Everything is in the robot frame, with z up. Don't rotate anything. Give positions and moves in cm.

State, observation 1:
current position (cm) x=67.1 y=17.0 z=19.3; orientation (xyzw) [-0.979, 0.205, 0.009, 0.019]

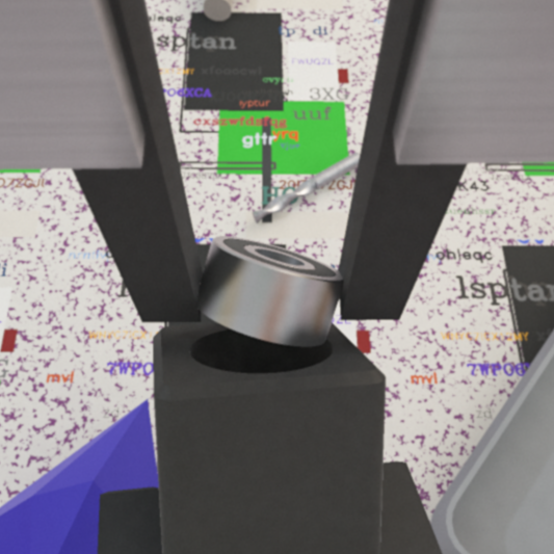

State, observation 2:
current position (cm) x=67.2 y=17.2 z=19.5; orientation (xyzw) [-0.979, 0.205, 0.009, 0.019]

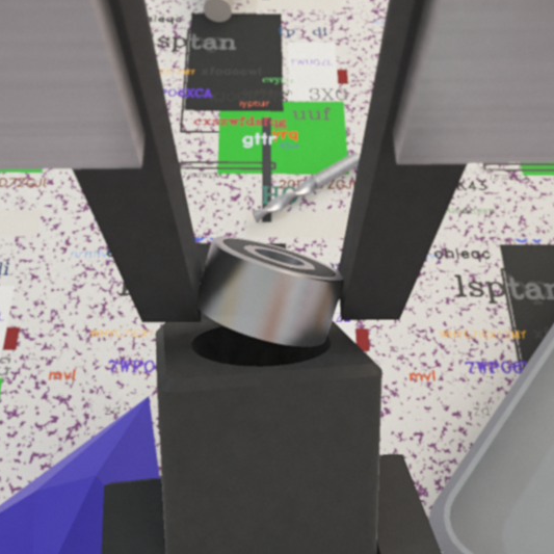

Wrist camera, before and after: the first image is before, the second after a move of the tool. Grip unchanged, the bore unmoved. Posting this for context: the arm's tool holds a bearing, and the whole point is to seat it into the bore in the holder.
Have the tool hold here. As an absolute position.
x=67.2 y=17.2 z=19.5
